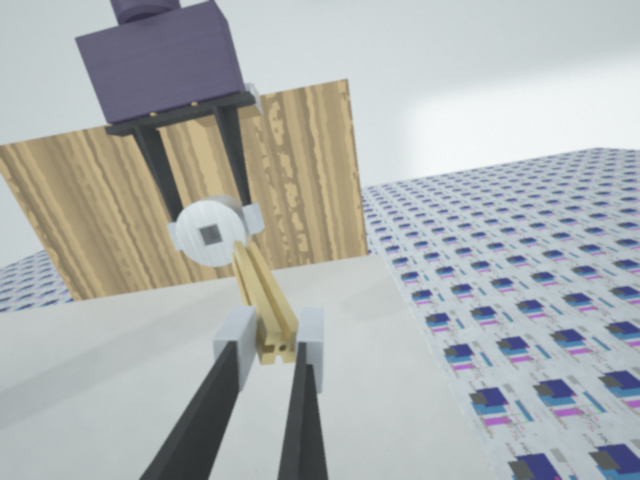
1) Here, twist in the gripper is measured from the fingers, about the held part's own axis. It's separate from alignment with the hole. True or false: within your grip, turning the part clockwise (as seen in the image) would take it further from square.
True
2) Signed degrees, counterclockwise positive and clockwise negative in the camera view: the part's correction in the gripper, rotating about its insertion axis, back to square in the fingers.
14°
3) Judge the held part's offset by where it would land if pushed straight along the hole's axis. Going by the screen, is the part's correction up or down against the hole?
The correction is up on the screen.
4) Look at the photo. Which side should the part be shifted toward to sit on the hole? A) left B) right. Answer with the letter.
A
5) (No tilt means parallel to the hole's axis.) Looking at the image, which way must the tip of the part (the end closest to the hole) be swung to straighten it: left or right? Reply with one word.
right
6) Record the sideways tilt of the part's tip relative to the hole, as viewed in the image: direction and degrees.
Left, 22°
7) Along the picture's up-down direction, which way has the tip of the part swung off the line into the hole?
Upward
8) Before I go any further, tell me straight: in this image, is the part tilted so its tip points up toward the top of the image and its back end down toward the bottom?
Yes
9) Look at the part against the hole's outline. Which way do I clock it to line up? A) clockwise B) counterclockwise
B
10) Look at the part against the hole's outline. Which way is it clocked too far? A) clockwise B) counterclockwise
A
